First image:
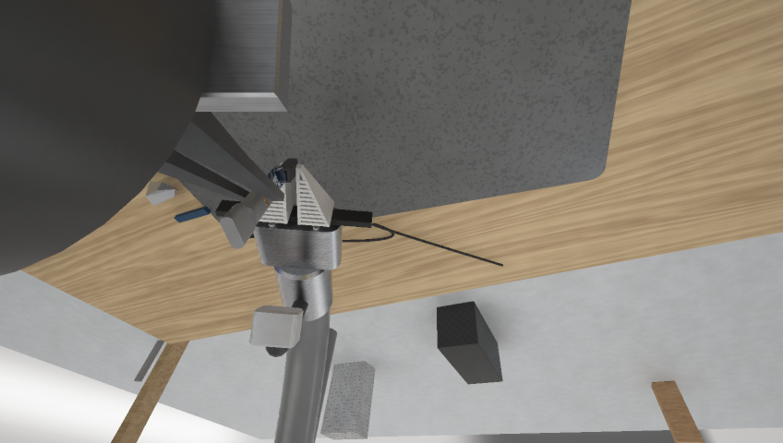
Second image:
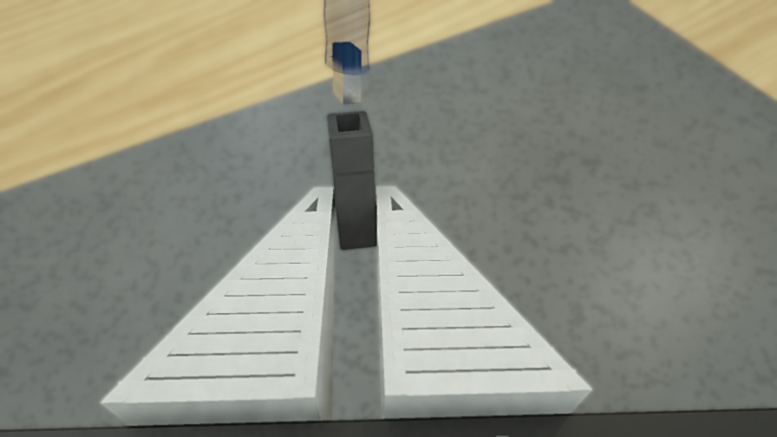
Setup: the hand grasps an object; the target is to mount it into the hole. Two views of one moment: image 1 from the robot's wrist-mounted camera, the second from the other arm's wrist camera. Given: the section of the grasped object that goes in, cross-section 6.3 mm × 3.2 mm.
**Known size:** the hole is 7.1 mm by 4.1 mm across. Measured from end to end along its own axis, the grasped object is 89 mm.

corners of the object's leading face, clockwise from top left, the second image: (332, 93), (350, 92), (360, 103), (342, 105)
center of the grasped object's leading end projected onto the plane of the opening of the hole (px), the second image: (347, 114)
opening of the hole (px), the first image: (283, 175)
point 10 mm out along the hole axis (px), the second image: (344, 64)
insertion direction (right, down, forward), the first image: [0.00, -0.46, 0.89]

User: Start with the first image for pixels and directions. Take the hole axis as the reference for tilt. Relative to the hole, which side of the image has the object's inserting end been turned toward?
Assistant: Left

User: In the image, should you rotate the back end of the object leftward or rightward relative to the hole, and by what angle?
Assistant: Leftward, 4°

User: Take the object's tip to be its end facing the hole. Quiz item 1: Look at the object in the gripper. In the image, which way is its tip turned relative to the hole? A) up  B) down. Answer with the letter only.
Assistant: B

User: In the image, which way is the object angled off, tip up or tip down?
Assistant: Tip down
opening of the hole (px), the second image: (348, 122)
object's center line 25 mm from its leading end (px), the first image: (272, 184)

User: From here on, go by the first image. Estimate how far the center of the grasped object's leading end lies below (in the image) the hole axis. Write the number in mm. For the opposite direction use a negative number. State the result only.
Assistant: -3

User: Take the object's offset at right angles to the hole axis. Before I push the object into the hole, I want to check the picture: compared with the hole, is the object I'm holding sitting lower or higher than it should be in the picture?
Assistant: higher
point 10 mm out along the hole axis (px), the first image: (279, 180)
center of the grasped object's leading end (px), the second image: (346, 98)

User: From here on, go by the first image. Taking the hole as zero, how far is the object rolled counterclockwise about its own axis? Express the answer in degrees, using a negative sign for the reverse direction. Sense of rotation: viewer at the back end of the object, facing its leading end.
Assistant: 13

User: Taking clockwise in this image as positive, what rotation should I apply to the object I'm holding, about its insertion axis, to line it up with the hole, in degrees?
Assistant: +13°
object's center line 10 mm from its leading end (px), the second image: (346, 38)

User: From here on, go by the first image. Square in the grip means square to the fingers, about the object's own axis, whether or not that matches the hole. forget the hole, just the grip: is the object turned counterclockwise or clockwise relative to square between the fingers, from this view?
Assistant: counterclockwise

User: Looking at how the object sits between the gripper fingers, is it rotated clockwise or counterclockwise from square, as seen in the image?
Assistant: Counterclockwise
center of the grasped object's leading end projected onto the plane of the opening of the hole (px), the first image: (283, 170)
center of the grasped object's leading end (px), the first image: (282, 172)

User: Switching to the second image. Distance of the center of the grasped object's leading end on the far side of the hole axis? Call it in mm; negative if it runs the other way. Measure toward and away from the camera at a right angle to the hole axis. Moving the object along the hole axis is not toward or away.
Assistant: 3

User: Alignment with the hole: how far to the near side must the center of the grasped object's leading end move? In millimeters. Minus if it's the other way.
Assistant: 3

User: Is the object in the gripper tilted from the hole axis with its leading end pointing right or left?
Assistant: left

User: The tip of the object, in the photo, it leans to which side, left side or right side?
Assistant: left
